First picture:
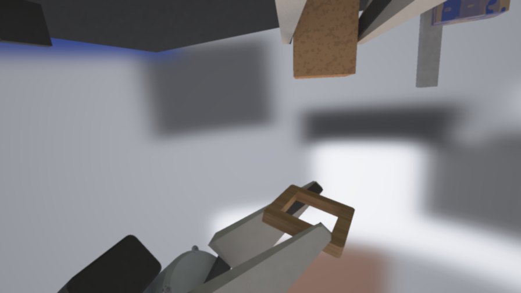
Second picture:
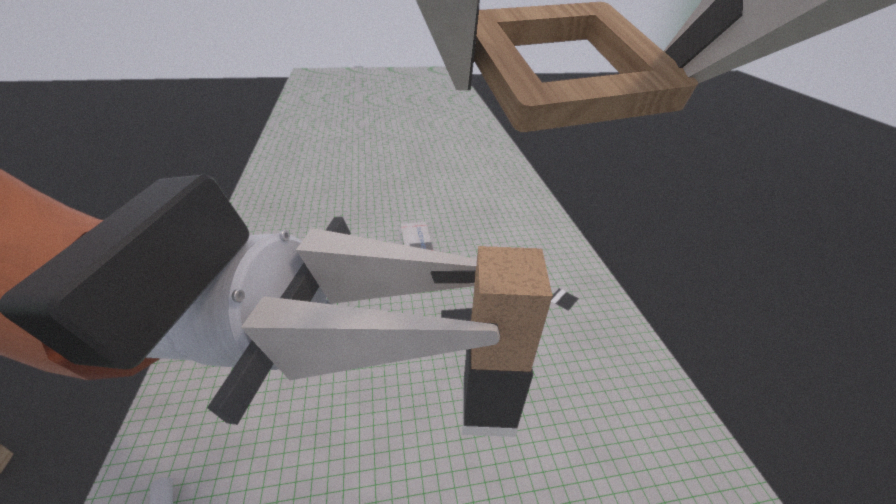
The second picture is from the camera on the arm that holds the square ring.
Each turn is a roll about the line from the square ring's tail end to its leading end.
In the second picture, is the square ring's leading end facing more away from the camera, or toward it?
Away
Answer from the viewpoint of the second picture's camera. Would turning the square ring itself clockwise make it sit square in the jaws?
Yes
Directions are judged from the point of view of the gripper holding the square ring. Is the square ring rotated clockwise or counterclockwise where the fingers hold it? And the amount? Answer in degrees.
Counterclockwise, 18°
